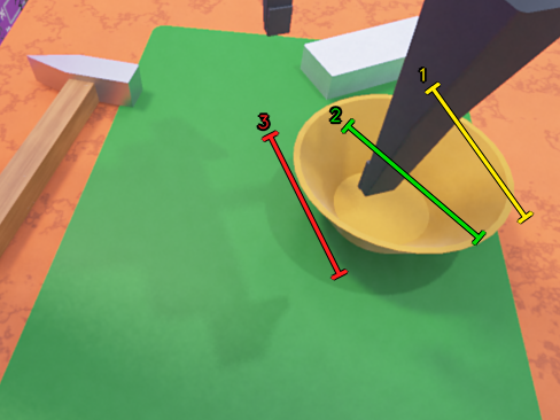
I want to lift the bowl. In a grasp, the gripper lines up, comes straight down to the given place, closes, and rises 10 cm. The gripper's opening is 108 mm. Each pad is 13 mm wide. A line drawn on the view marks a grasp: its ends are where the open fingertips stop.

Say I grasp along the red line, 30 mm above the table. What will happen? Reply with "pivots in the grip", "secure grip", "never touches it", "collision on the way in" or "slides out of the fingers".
slides out of the fingers
